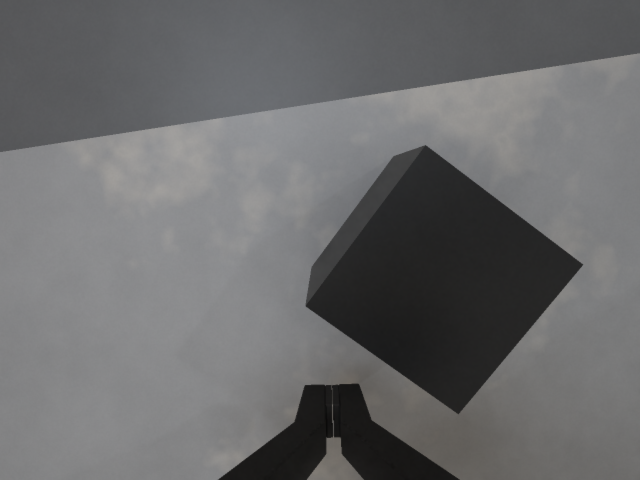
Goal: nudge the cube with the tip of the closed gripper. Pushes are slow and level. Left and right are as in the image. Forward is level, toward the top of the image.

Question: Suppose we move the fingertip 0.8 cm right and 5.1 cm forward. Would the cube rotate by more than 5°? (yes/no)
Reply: yes
